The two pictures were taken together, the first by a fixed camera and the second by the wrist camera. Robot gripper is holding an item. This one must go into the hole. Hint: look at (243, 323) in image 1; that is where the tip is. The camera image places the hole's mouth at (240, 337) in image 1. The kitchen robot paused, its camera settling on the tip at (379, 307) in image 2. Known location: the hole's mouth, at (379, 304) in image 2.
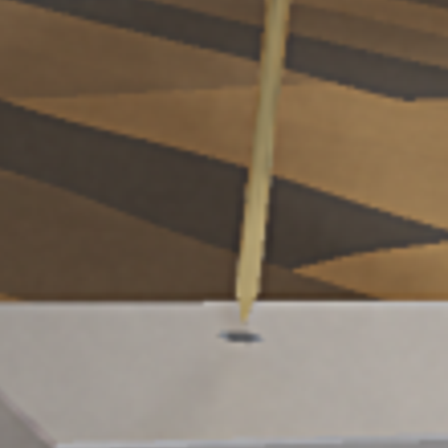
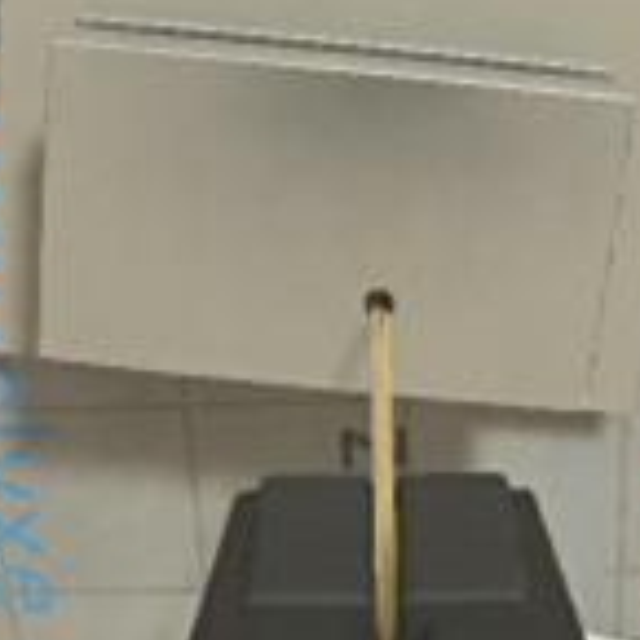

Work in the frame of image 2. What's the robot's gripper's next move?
It's lined up and straight, so guide it straight in.
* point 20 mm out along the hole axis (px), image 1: (266, 103)
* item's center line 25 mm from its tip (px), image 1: (275, 26)
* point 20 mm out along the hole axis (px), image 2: (380, 375)
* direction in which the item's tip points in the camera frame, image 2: [-0.02, -0.27, 0.96]
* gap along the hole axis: 1.3 mm
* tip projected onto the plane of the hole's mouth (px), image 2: (379, 303)
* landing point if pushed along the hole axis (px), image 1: (241, 337)
